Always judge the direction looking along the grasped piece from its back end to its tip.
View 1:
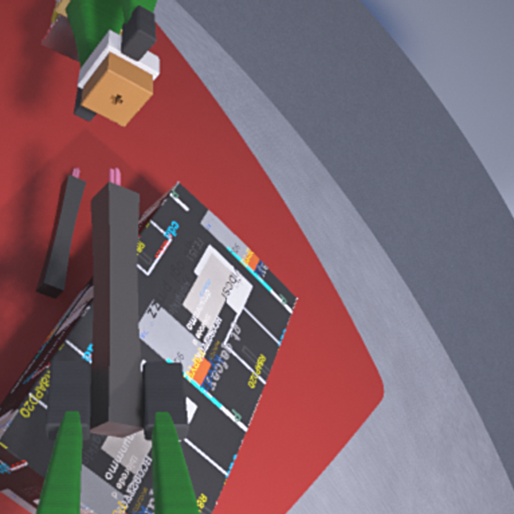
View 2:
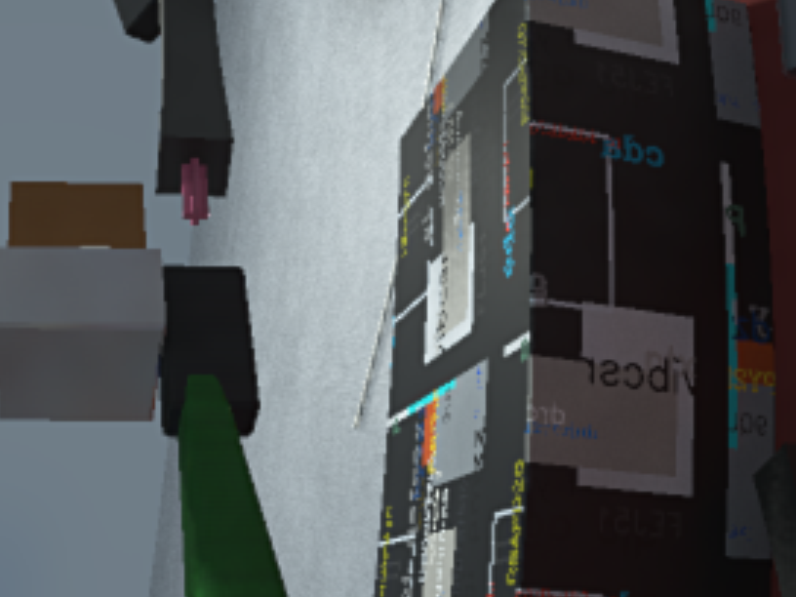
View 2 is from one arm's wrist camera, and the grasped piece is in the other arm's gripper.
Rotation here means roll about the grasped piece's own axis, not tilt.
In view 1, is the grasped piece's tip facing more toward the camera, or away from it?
away

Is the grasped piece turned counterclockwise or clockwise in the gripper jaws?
clockwise
